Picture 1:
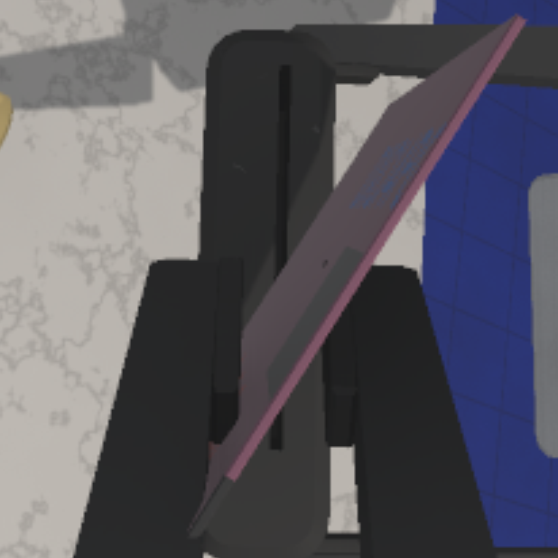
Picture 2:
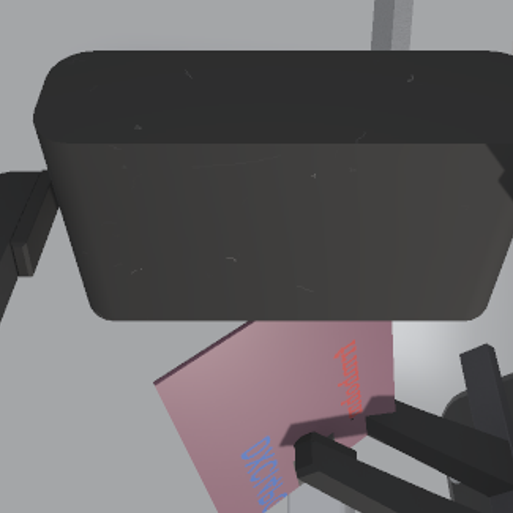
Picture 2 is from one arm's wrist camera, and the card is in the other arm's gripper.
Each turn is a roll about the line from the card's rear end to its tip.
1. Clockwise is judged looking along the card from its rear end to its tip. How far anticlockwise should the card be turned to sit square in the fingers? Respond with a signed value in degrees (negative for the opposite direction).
32
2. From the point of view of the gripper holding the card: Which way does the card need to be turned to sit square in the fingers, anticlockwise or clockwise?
anticlockwise
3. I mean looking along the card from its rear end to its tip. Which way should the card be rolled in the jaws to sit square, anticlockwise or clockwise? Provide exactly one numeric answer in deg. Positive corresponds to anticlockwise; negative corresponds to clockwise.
32
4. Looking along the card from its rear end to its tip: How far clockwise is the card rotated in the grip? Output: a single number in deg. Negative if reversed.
32
